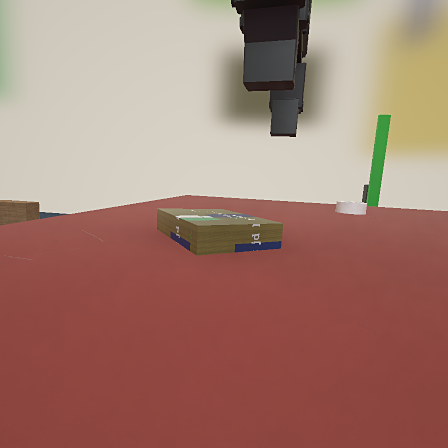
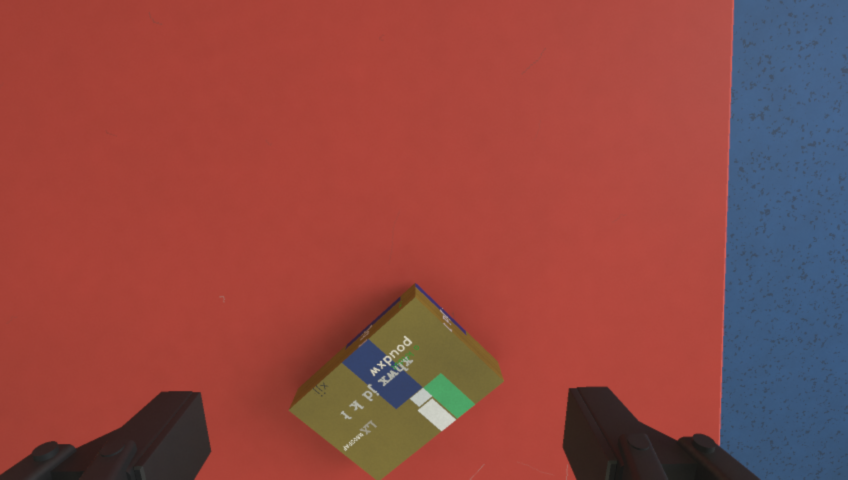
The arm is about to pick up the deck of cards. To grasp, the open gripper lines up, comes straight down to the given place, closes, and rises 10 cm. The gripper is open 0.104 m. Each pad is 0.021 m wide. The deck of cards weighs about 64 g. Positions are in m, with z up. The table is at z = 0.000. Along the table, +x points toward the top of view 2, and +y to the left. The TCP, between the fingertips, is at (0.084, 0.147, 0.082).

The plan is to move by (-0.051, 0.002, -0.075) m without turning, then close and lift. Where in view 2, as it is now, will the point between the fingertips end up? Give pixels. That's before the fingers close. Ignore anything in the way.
(396, 401)

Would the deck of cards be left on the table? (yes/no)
no
